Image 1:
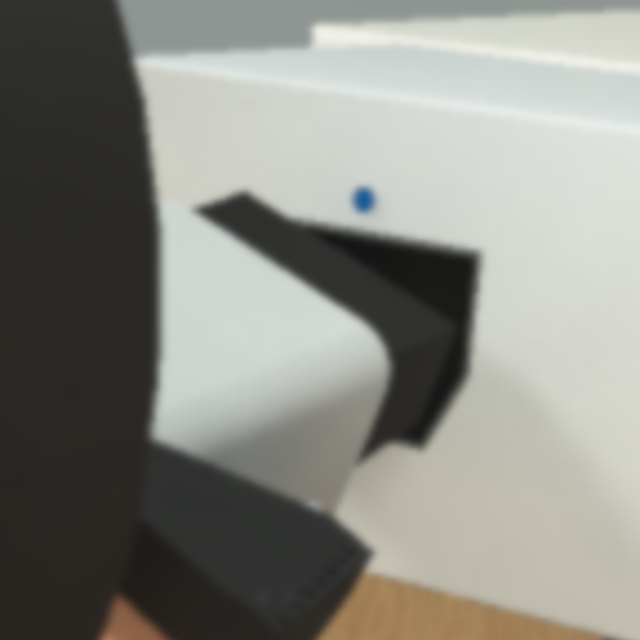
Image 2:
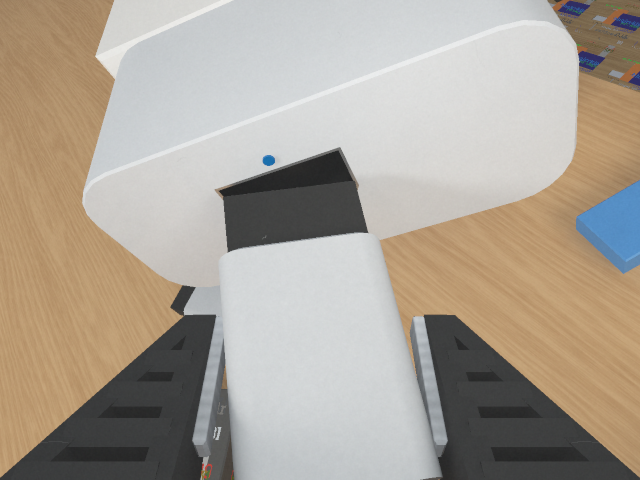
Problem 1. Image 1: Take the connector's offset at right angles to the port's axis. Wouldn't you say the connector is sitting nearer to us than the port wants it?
No

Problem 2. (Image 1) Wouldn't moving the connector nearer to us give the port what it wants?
Yes

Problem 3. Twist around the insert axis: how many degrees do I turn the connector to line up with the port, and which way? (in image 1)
21.7°, counterclockwise

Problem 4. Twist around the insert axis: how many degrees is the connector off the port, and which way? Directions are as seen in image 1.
21.7°, clockwise

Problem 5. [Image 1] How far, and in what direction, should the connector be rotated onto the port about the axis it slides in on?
21.7 degrees counterclockwise

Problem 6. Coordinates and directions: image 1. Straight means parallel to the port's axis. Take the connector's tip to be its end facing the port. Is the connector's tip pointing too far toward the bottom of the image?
No

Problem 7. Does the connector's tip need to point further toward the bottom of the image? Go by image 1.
Yes
